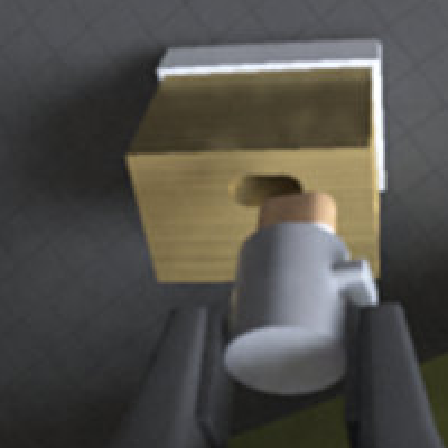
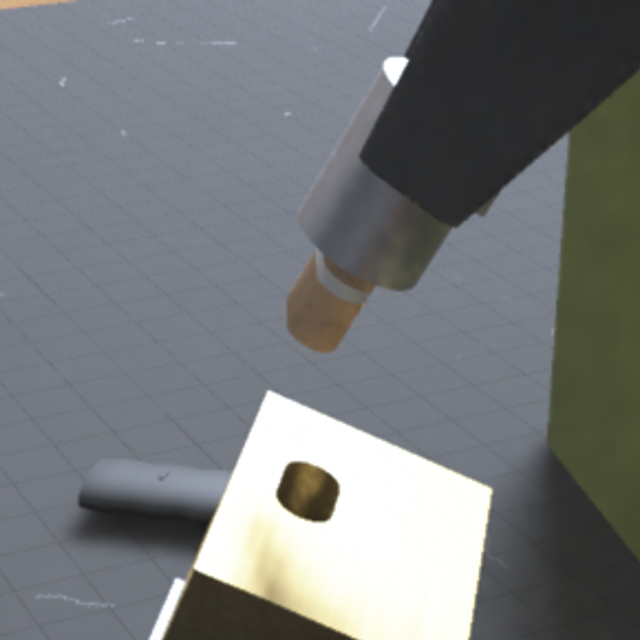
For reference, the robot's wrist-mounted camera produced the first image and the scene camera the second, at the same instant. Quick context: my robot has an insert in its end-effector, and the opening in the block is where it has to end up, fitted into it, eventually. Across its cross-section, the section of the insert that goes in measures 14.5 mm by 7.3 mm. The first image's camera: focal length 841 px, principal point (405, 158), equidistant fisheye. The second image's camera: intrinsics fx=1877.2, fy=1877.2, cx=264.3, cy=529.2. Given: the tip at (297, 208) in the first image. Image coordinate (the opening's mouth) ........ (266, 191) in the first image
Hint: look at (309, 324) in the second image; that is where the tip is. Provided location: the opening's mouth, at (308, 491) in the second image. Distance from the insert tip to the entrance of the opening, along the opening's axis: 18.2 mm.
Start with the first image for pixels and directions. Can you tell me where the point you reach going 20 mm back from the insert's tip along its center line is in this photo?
(291, 290)
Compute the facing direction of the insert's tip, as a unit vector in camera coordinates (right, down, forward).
[-0.04, -0.64, 0.76]
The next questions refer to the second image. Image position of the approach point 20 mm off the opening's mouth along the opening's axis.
(367, 366)
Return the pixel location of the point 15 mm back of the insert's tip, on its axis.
(366, 232)
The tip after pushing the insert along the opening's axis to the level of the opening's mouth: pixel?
(260, 436)
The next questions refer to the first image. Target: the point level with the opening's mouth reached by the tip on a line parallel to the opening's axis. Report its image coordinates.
(304, 154)
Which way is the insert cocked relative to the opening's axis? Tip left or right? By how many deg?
2.6° left
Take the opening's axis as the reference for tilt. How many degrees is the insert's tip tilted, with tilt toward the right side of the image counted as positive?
-2.6°
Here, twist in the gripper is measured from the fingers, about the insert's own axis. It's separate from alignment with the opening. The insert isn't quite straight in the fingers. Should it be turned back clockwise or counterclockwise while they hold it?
It should be turned back clockwise, 10.4 degrees.
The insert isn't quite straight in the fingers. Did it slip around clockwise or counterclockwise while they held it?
It slipped around counterclockwise, 10.4 degrees.
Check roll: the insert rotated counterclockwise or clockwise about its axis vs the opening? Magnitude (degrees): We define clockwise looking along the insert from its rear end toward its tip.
10.5° counterclockwise
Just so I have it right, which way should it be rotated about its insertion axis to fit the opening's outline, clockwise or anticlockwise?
Clockwise
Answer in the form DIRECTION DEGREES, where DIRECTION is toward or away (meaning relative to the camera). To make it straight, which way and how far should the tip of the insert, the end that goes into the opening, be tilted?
away 6.6
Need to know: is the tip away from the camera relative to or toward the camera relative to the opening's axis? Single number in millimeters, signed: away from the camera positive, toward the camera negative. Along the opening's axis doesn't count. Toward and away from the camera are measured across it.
-11
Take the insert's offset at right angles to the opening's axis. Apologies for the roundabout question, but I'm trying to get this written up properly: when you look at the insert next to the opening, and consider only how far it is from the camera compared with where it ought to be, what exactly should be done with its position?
Move it farther from the camera
